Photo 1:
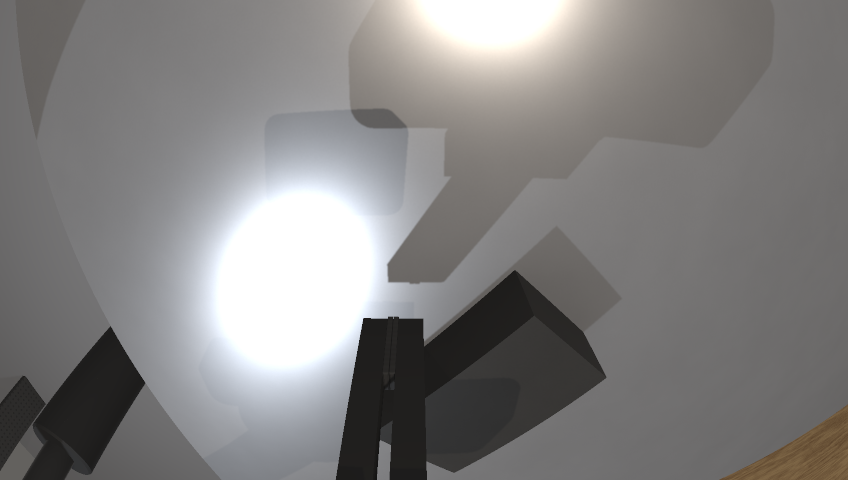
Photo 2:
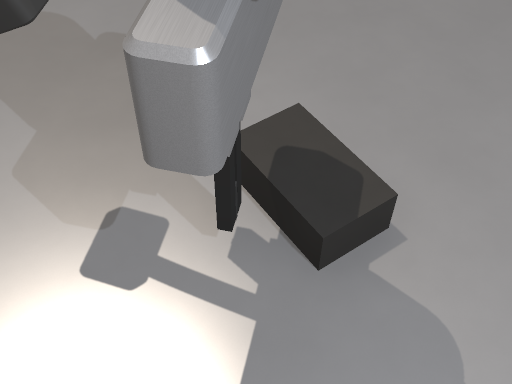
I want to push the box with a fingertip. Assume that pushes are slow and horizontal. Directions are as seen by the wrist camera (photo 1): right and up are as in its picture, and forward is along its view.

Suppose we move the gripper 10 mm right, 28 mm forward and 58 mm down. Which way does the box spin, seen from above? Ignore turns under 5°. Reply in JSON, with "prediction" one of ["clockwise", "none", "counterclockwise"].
{"prediction": "counterclockwise"}
